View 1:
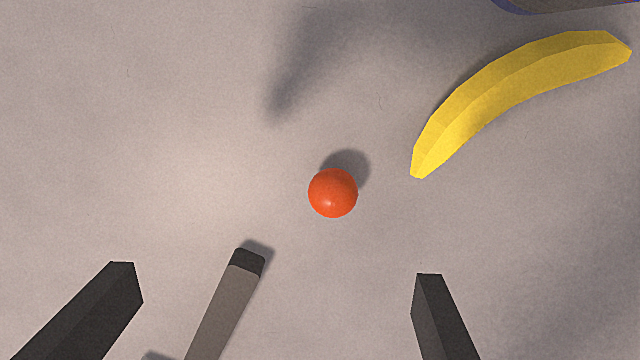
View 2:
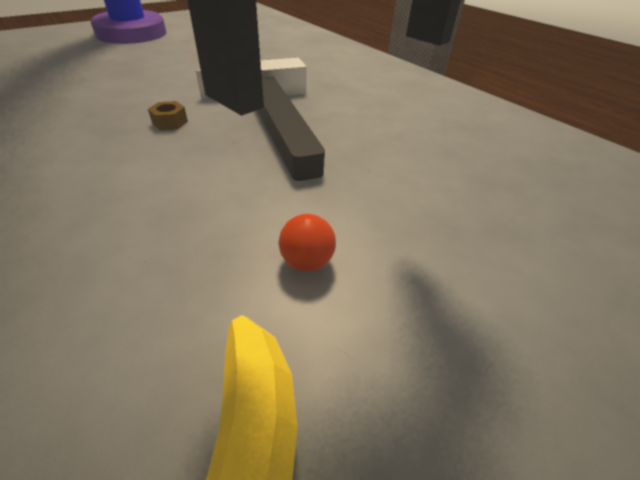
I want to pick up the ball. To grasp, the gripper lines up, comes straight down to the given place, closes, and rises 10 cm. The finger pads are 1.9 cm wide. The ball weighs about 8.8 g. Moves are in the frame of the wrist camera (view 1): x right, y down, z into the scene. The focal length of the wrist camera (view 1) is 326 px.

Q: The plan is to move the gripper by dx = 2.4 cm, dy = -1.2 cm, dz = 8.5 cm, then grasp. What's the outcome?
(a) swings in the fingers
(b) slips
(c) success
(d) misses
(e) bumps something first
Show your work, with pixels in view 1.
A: Open fingertips: (251, 221) and (412, 227)
Their height above the table: 1.6 cm
Way in: clear.
The fingers overlap it by 0.8 cm from their tips.
They meet a corner or a slope.
That's too steep for friction to hold.
Answer: b
